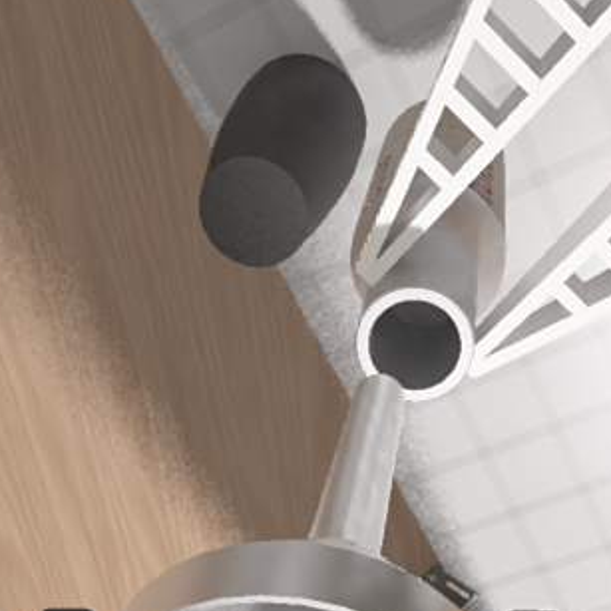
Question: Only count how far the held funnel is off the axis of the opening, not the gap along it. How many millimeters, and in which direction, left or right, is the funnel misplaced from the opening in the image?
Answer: 4.4 mm, left
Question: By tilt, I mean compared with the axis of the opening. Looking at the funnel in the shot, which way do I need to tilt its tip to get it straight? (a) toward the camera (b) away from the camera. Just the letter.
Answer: b
